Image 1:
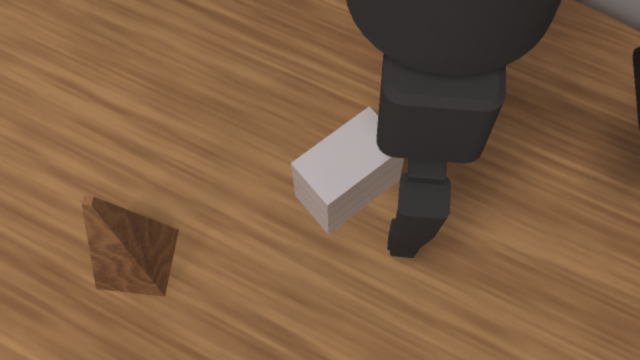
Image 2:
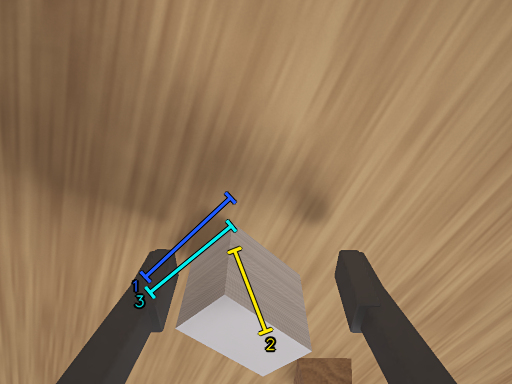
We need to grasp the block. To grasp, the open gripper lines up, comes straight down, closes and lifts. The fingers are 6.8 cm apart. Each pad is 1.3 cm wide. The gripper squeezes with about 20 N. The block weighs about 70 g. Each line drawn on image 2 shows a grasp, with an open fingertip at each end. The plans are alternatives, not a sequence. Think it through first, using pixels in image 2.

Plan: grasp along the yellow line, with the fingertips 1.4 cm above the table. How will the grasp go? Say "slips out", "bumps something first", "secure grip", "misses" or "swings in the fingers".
Open fingertips: (234, 250) and (265, 331)
Way in: a finger hits the block at (224, 293).
Answer: bumps something first

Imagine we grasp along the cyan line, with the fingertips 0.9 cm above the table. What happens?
Open fingertips: (150, 292) and (231, 225)
Way in: clear.
The fingers overlap it by 3.7 cm from their tips.
They only catch its edge, so the first finger pushes it aside.
Answer: A finger catches its edge, and pushes it aside.
